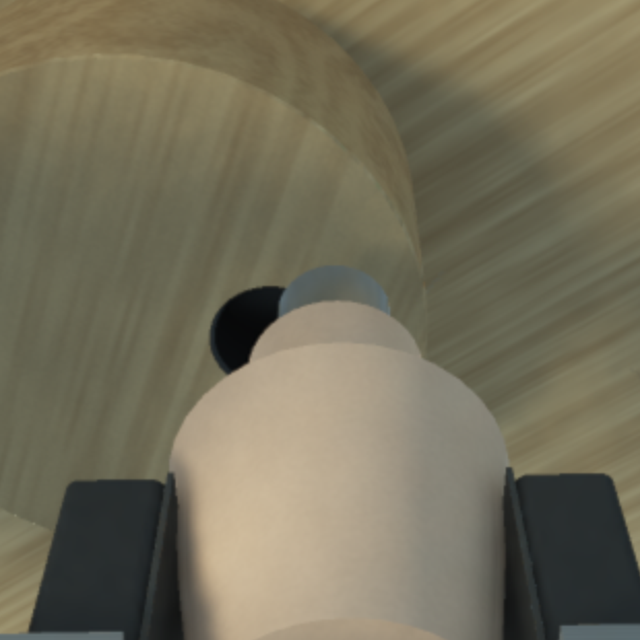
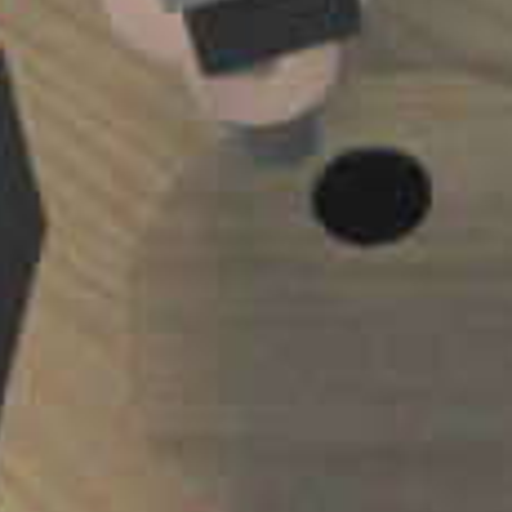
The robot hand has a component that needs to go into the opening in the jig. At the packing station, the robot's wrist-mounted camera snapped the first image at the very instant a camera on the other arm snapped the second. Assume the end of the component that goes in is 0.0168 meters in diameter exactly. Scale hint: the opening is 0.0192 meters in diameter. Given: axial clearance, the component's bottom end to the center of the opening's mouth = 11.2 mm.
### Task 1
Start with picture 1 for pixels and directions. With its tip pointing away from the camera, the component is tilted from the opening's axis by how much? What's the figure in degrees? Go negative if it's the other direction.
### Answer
0

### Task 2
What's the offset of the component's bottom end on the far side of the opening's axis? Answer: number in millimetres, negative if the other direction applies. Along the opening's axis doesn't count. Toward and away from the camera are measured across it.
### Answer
-13

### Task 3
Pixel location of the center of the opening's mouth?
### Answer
(272, 340)

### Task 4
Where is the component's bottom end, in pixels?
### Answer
(334, 311)

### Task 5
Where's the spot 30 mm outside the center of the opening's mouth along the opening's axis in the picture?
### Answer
(264, 453)

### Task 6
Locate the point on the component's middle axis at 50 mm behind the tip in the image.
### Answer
(340, 532)

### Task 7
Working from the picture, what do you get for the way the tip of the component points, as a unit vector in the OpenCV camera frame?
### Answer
[-0.03, -0.60, 0.80]

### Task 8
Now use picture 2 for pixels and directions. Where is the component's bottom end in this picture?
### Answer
(276, 130)

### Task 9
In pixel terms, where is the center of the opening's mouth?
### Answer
(371, 194)

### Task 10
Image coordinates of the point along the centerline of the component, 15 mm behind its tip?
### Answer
(263, 72)

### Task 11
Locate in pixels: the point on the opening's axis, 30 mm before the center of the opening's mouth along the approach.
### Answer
(354, 83)

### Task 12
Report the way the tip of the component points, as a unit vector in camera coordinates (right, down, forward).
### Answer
[0.03, 0.67, 0.74]

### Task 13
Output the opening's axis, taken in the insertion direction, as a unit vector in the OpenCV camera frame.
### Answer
[0.02, 0.67, 0.75]

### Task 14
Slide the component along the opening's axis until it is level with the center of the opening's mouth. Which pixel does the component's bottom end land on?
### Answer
(285, 169)

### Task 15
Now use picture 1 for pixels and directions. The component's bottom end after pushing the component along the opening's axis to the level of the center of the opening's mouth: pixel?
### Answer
(333, 274)

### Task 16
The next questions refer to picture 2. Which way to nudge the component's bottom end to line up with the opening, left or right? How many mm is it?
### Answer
right, 14 mm

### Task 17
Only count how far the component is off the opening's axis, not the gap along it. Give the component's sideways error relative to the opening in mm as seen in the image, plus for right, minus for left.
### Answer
-14 mm
